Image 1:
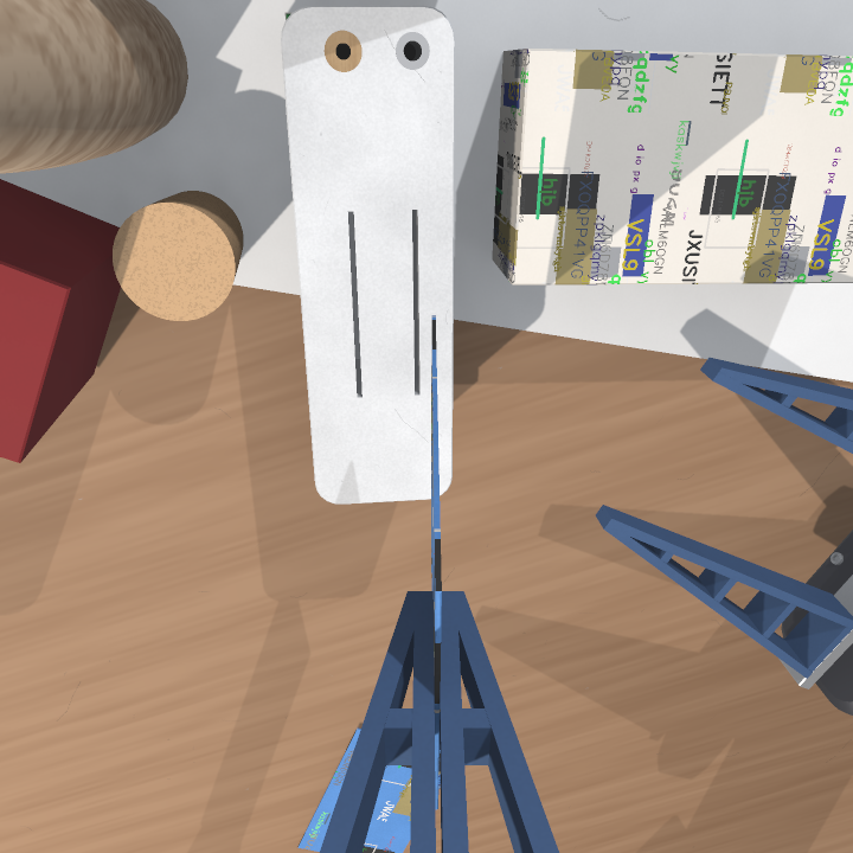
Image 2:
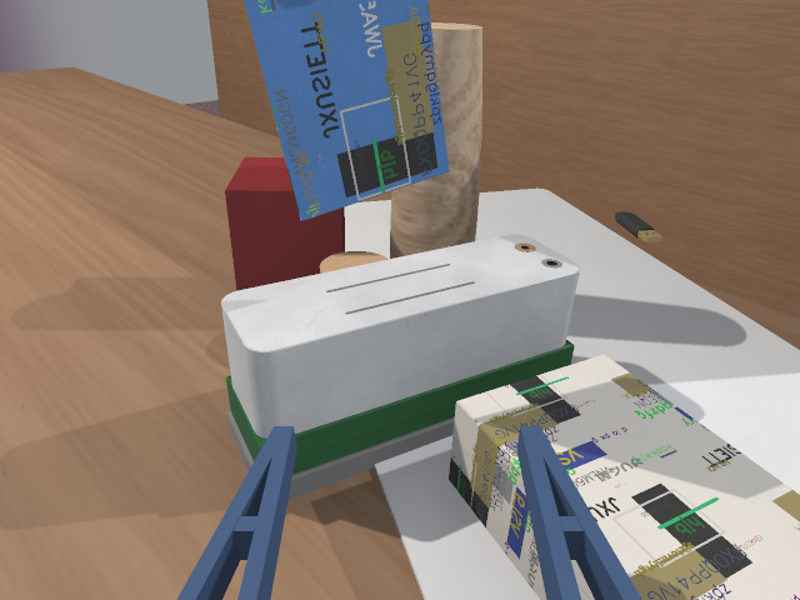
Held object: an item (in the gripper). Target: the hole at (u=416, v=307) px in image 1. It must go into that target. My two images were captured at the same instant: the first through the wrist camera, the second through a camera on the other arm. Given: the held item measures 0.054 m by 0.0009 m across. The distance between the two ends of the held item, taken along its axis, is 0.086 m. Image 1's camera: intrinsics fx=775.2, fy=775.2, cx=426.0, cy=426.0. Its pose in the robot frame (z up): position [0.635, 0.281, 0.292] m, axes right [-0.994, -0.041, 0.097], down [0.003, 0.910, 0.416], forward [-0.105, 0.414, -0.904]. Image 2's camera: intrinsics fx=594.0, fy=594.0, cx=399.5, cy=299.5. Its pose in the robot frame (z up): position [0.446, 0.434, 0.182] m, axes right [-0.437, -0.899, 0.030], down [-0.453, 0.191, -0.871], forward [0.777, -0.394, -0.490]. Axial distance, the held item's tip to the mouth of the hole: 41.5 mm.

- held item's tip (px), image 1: x=433, y=413
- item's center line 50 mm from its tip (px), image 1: x=434, y=554
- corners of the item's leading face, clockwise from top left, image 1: x=431, y=320, x=435, y=320, x=434, y=494, x=430, y=494
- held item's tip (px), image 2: x=378, y=195
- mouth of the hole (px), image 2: x=413, y=297
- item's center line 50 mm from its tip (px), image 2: x=347, y=27
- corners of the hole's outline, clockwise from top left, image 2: x=346, y=312, x=472, y=281, x=474, y=283, x=348, y=314
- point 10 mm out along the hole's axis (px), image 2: x=415, y=272
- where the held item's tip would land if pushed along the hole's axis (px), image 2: x=377, y=306
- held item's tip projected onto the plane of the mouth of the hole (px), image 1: x=418, y=357
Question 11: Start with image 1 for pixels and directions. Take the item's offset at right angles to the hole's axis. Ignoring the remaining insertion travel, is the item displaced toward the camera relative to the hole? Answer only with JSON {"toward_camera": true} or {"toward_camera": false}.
{"toward_camera": false}
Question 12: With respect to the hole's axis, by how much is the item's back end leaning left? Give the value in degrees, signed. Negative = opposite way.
8
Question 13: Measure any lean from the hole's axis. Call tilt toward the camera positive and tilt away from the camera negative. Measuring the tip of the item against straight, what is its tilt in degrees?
+8°
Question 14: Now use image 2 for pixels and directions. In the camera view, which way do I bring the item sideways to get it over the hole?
To the right
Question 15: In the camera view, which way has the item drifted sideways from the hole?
To the left
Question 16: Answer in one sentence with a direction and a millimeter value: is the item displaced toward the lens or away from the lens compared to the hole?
It is displaced 7.9 mm toward the lens.
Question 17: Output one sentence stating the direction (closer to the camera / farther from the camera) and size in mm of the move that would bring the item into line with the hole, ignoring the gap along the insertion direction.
Move it 7.9 mm farther from the camera.
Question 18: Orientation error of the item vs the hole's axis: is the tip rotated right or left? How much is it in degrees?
right, 11°
